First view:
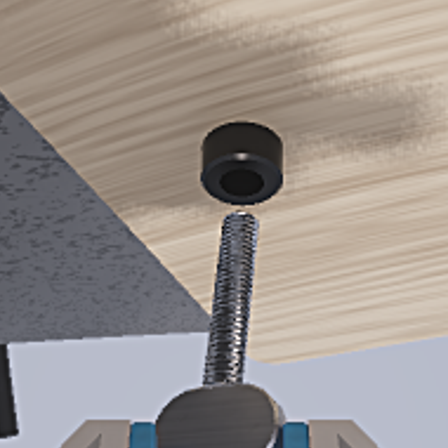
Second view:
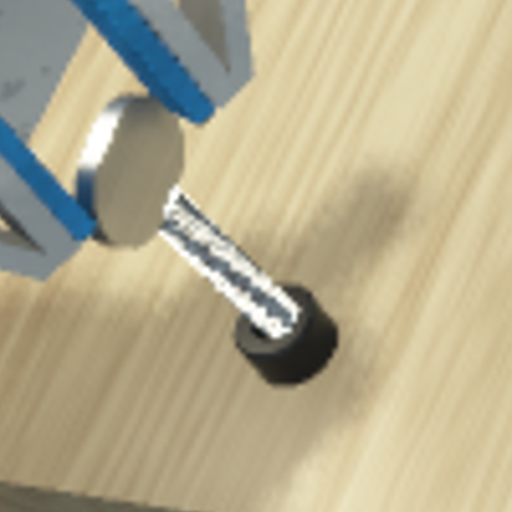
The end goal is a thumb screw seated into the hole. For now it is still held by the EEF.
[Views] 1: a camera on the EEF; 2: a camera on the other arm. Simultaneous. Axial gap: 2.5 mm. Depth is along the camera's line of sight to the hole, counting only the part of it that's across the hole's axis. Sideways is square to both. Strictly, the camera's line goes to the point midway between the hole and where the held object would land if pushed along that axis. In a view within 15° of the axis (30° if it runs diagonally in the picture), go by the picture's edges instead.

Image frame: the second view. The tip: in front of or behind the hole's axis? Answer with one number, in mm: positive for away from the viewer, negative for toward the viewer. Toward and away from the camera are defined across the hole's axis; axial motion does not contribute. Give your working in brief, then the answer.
The second view: tip at x=280, y=319, hole at x=272, y=318
The first view: tip at x=241, y=221, hole at x=241, y=183
Let g be the gap along the axis, d the offset away from the second view's camera, and s the offset to the right in the second view
s ≈ 0.5 mm
In the second view it looks -0.6 mm out along the axis: 0.73 g + 0.68 d = -0.6
In the first view it looks 4.1 mm out along the axis: 0.77 g - 0.63 d + 0.1 s = 4.1
Solving: g = 2.4 mm, d = -3.5 mm
Answer: -3.5
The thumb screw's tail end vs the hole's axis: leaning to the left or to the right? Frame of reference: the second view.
Left
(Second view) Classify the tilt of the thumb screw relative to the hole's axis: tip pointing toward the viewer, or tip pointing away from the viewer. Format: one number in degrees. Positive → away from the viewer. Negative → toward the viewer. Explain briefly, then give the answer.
If it were straight, the thumb screw would be seen about 47° from end-on
It's seen about 45° from end-on
Its tail end leans 47 - 45 = 2° toward the viewer, so its tip points away from the viewer
Answer: 2
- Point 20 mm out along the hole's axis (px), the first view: x=238, y=349
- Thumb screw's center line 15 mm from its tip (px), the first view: x=227, y=344
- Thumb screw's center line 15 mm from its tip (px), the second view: x=191, y=232
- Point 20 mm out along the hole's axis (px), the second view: x=161, y=188
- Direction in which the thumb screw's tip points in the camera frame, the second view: [0.40, 0.37, 0.84]
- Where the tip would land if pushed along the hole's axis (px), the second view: x=293, y=335
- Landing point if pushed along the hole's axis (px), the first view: x=241, y=203
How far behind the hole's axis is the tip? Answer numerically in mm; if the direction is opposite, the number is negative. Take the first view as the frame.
3.5
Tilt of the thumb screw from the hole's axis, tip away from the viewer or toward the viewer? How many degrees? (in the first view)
1° toward
